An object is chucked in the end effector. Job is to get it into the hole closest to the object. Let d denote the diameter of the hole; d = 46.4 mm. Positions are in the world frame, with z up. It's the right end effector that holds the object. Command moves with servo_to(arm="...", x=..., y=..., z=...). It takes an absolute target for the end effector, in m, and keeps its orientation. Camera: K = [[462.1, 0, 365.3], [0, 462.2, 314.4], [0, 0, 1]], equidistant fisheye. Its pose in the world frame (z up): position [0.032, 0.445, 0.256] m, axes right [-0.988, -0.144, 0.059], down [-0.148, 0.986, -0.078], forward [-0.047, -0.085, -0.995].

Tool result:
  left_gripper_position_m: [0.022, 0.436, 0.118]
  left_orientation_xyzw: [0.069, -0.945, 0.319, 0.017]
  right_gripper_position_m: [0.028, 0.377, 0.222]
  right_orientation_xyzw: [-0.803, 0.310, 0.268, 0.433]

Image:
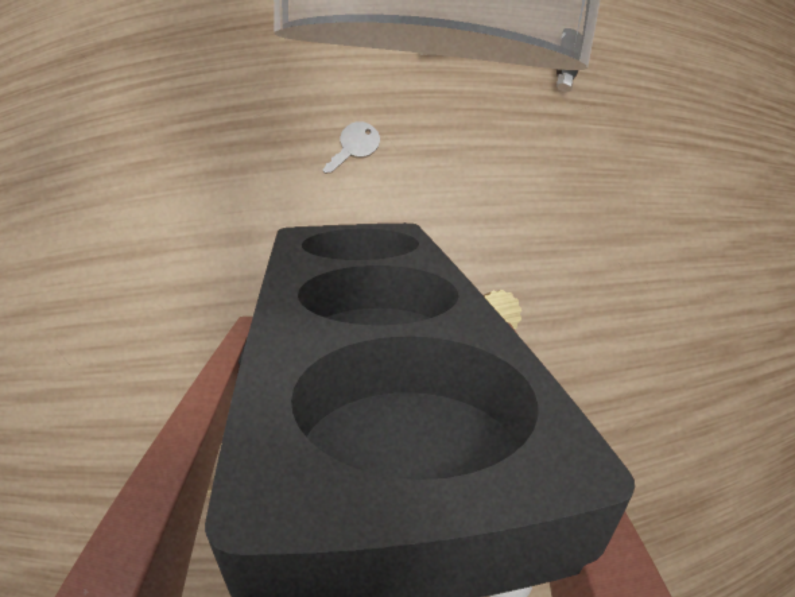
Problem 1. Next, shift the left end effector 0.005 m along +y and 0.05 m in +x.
servo_to(arm="left", x=0.072, y=0.441, z=0.118)

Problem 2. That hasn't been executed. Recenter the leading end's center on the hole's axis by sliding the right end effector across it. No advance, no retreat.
servo_to(arm="right", x=0.028, y=0.374, z=0.216)
